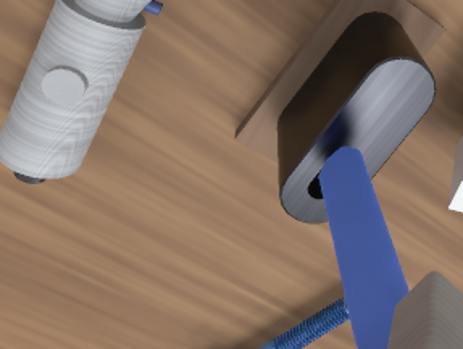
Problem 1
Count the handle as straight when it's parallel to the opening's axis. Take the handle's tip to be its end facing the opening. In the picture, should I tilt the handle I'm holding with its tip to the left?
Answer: No

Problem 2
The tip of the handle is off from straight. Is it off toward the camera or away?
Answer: toward

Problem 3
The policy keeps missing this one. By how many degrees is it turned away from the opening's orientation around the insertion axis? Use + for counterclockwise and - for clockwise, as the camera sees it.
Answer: -11.0°

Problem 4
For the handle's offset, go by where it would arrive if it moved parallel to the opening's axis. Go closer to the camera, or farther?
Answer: Farther.

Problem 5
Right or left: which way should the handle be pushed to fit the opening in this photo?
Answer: It should be pushed to the left.

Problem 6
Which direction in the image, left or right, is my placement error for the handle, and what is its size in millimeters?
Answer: Right, 3 mm

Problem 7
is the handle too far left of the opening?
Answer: no
